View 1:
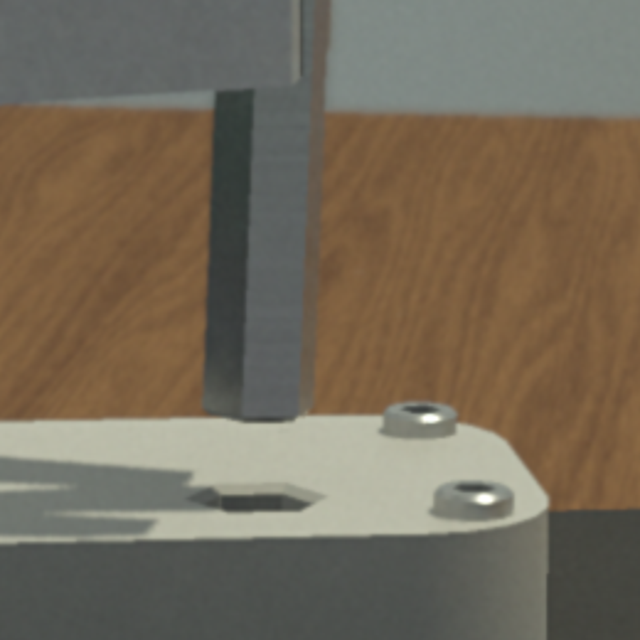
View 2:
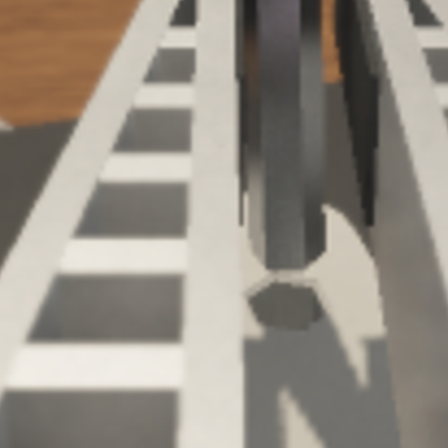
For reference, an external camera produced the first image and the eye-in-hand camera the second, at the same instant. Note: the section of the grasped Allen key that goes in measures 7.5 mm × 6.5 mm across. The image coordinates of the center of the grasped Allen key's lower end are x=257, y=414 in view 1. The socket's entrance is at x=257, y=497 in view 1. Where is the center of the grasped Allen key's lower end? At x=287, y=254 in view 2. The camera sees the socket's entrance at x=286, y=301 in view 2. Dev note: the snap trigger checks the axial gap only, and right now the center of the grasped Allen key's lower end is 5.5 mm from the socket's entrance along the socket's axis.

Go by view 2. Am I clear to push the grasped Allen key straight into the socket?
No. Tilt the grasped Allen key's tail end 2° to the right, pivoting on its lower end. Roll it 8° clockwise, as seen from its tail end. Then slide it straight in.
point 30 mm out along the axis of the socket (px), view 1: x=259, y=44
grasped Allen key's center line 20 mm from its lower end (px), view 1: x=269, y=111
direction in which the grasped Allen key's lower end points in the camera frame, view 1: [-0.04, 1.00, 0.09]
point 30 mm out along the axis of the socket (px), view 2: x=291, y=32
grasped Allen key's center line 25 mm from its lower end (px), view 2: x=281, y=23
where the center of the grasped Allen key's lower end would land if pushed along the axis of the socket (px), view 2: x=286, y=300
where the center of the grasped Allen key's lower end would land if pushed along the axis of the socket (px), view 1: x=257, y=497
